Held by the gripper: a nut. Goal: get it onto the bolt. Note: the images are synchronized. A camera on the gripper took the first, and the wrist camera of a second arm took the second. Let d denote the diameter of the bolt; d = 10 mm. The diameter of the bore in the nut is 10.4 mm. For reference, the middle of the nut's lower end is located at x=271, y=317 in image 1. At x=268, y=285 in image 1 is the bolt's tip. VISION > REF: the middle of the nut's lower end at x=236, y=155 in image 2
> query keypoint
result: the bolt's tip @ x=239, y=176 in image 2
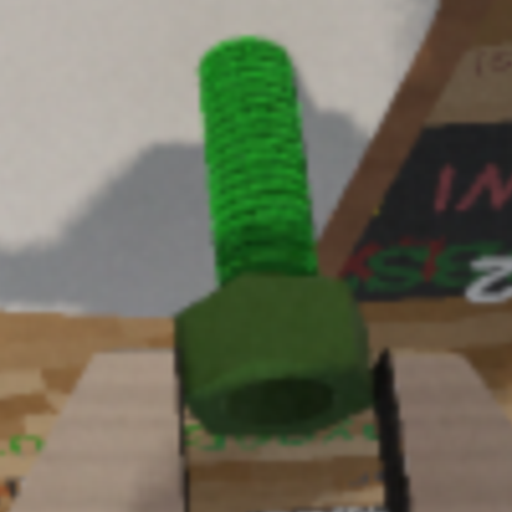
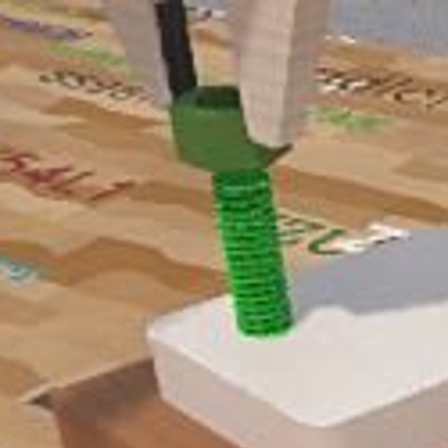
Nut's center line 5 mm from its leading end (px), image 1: x=276, y=366
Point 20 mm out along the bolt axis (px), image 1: x=286, y=488
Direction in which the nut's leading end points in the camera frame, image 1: [0.00, -0.91, 0.41]
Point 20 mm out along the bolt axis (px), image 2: x=217, y=44
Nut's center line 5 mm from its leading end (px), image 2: x=230, y=122
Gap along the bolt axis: 3.4 mm
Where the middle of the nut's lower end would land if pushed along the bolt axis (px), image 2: x=239, y=176
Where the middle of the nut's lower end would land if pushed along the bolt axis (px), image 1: x=268, y=284
